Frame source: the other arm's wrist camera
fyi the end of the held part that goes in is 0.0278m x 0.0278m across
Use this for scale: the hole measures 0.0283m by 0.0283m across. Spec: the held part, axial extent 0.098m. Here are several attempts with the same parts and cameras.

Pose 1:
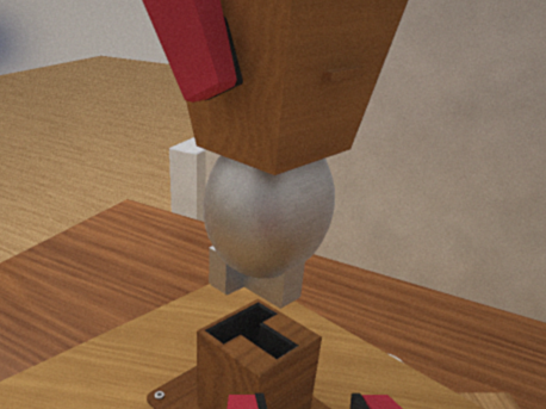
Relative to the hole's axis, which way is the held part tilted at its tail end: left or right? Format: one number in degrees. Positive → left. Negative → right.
0
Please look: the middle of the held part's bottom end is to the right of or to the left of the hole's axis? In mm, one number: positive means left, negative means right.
0.0
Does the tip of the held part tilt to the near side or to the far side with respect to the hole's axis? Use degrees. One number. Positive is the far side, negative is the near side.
0
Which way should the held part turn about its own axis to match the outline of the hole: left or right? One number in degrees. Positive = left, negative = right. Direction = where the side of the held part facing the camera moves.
0
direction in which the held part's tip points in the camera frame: [0.00, 0.84, 0.54]

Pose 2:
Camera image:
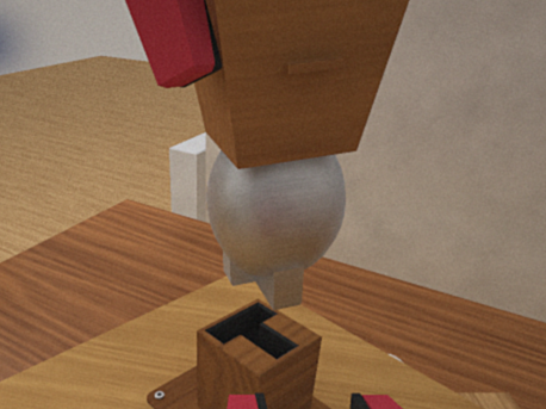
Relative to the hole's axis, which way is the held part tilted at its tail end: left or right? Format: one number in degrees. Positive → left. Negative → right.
3
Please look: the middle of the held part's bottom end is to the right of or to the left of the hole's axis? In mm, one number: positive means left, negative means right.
-3.6
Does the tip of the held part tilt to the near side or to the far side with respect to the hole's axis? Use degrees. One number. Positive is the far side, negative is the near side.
2
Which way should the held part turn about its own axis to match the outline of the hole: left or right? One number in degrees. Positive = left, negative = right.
-26
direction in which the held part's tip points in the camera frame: [0.06, 0.83, 0.56]

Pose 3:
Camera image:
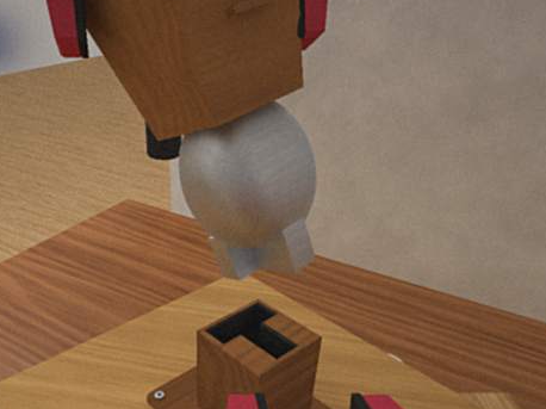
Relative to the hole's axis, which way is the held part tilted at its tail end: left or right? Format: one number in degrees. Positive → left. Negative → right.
21
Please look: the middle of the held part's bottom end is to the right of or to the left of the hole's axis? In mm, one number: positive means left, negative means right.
-4.4
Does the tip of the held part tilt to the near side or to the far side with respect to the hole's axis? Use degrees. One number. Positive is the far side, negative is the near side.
-7
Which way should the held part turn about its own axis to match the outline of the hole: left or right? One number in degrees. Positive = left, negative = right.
-1
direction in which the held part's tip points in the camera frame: [0.34, 0.87, 0.35]

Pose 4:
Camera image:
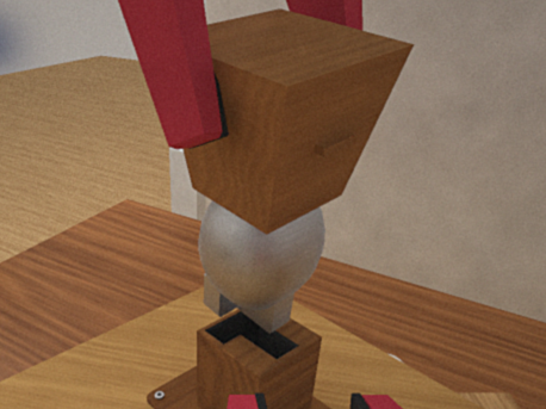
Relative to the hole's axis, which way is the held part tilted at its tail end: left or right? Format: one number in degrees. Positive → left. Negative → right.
-2
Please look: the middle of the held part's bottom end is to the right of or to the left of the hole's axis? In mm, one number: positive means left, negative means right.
2.6
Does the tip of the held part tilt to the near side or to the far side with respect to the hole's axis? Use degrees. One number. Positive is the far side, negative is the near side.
8
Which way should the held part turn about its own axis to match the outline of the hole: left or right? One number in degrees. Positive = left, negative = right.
0
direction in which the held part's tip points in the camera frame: [-0.01, 0.76, 0.65]

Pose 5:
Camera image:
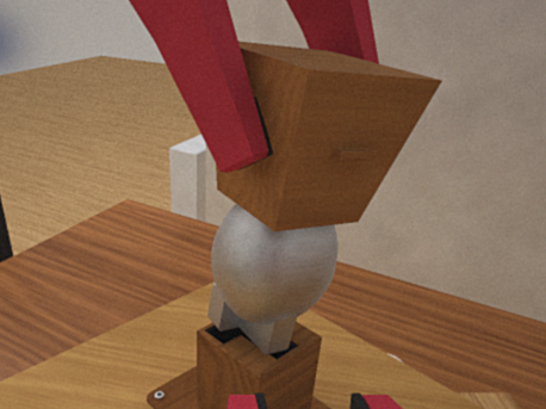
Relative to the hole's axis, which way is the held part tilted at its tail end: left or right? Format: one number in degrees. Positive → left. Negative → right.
-8
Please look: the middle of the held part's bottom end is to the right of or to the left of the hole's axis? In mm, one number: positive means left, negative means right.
1.3
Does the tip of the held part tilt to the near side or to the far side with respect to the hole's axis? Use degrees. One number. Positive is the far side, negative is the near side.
-3
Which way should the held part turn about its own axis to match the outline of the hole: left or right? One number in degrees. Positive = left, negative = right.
-11
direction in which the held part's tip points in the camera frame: [-0.14, 0.86, 0.50]

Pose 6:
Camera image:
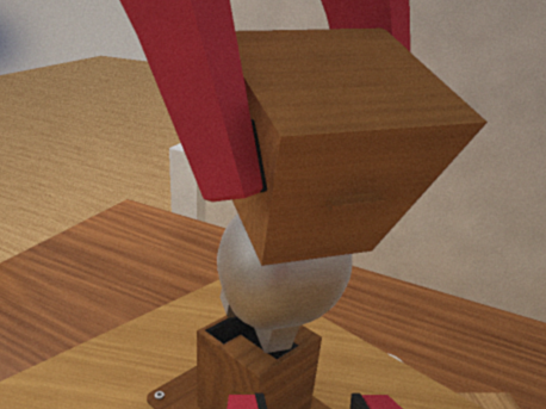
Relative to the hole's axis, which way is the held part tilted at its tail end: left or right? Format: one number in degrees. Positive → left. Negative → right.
-8
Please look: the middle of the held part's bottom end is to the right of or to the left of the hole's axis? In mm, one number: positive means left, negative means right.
-1.9
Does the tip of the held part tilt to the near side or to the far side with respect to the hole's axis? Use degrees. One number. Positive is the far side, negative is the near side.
15
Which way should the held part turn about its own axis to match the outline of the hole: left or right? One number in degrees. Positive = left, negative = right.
-25
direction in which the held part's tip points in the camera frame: [-0.09, 0.66, 0.75]

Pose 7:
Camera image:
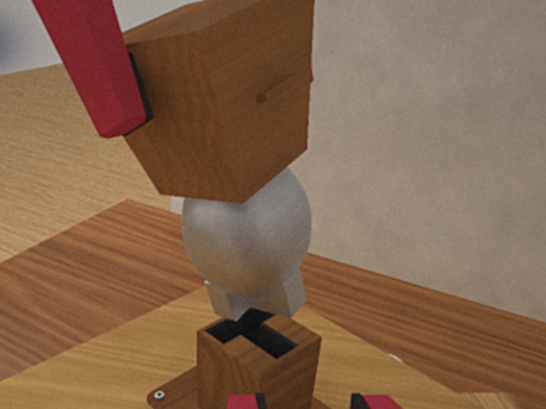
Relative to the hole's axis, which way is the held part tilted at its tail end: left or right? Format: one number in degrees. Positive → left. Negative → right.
16
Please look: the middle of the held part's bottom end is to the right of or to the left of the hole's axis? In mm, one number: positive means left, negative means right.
-2.2
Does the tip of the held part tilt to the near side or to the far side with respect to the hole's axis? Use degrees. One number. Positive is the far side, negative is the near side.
4
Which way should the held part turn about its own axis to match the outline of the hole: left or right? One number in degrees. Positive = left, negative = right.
9
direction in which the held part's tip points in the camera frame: [0.28, 0.80, 0.53]
